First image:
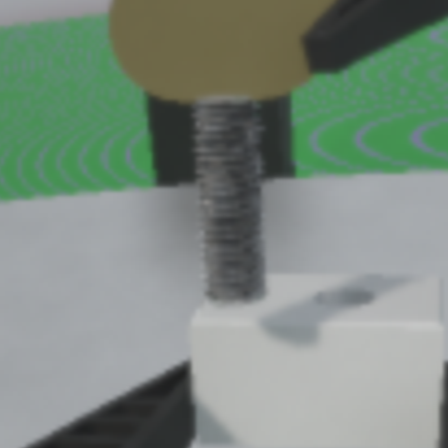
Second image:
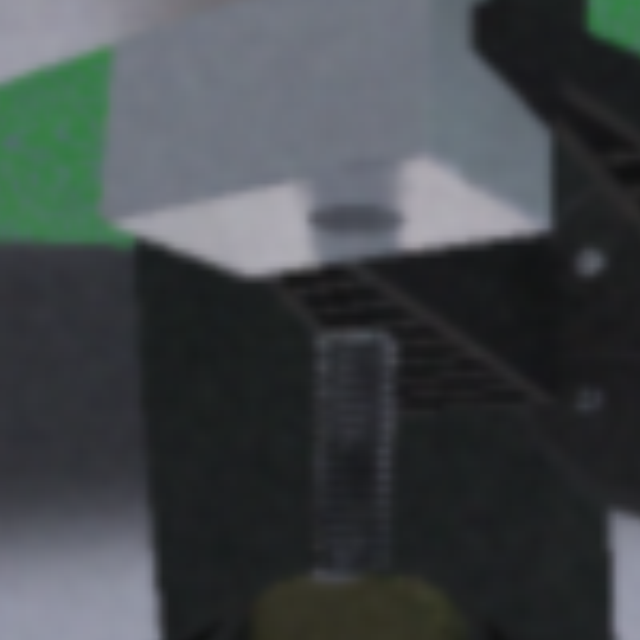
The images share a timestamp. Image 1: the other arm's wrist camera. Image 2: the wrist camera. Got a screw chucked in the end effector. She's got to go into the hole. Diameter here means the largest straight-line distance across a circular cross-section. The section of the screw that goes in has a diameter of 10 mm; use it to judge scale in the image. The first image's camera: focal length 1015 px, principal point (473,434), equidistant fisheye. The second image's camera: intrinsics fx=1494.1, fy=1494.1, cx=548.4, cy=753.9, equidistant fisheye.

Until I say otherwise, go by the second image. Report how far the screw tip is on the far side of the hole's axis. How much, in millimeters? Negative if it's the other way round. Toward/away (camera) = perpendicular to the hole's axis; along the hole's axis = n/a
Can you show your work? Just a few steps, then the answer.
The second image: tip at (356,341), hole at (356,220)
The first image: tip at (235,296), hole at (344,297)
Let g be the gap along the axis, d the offset away from the second image's camera, and s the offset to the right in the second image
s ≈ 0.5 mm
In the second image it looks 15.3 mm out along the axis: 0.95 g + 0.3 d = 15.3
In the first image it looks -16.2 mm across the axis (right is positive): -0.61 d + 0.79 s = -16.2
Solving: g = 7.5 mm, d = 27.2 mm
=> +27.2
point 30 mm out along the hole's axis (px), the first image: (344,122)
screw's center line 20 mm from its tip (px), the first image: (229,164)
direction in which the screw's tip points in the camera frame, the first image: [-0.03, 0.90, 0.43]
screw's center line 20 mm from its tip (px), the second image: (351,499)
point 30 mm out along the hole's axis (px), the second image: (349,492)
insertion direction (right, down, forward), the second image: [0.01, -1.00, -0.05]
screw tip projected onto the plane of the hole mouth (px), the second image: (358,285)
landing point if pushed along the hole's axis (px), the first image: (237,343)
